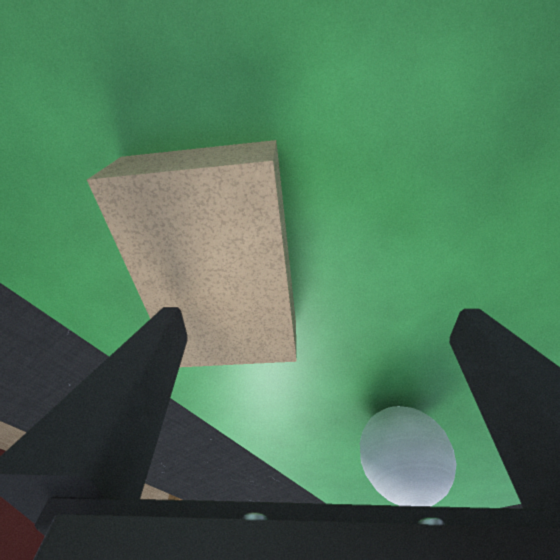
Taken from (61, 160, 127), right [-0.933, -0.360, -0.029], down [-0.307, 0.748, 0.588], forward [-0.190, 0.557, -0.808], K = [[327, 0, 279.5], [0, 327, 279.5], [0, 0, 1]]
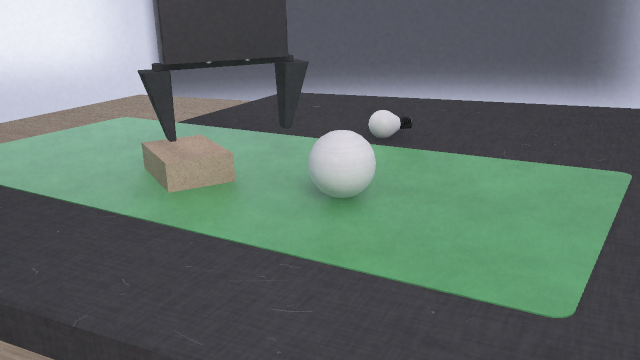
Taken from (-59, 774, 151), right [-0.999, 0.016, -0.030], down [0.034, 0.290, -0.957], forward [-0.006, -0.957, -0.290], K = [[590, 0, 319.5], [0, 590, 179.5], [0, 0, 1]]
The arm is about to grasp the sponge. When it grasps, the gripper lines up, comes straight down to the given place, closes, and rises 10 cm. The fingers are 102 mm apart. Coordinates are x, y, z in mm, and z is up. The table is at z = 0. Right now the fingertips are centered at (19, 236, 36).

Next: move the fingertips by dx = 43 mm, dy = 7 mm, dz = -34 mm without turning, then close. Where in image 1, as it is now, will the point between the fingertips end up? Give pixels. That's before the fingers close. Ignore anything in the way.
(218, 254)

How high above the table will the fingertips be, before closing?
2 mm

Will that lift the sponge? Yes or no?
Yes
